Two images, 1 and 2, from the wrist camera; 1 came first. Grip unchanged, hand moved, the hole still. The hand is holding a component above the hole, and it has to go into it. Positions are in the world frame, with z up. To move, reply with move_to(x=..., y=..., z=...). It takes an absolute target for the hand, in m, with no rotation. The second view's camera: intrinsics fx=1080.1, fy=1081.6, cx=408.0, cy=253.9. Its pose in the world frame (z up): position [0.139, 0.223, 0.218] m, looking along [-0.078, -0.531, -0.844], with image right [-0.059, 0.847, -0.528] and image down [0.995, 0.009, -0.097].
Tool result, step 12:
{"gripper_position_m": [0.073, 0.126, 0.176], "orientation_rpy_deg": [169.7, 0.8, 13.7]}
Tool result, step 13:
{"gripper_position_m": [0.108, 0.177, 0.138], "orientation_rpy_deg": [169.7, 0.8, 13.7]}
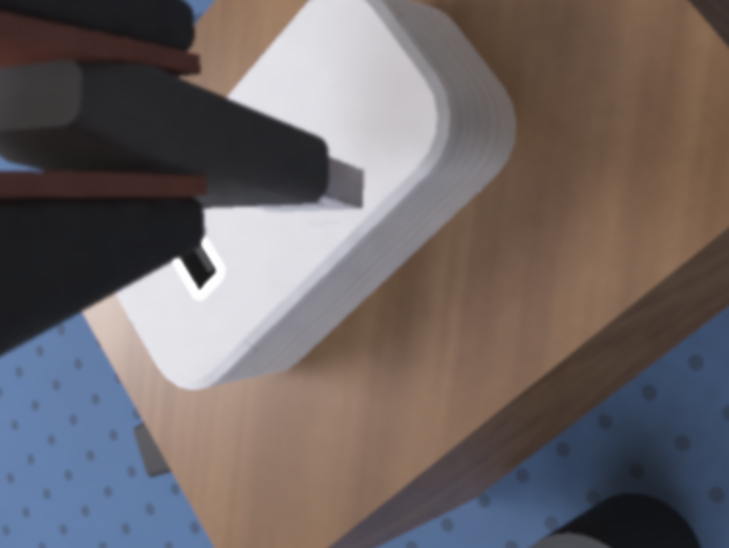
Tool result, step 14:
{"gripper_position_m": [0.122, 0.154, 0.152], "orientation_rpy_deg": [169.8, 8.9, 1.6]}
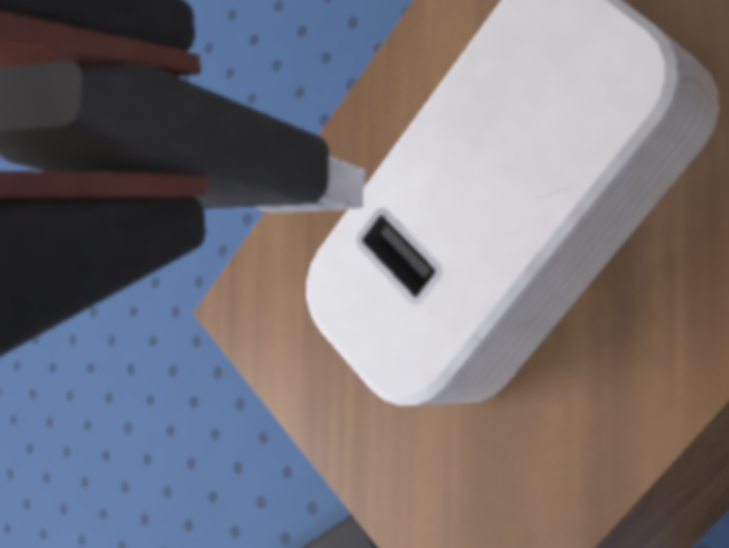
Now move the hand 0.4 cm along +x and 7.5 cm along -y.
move_to(x=0.126, y=0.079, z=0.152)
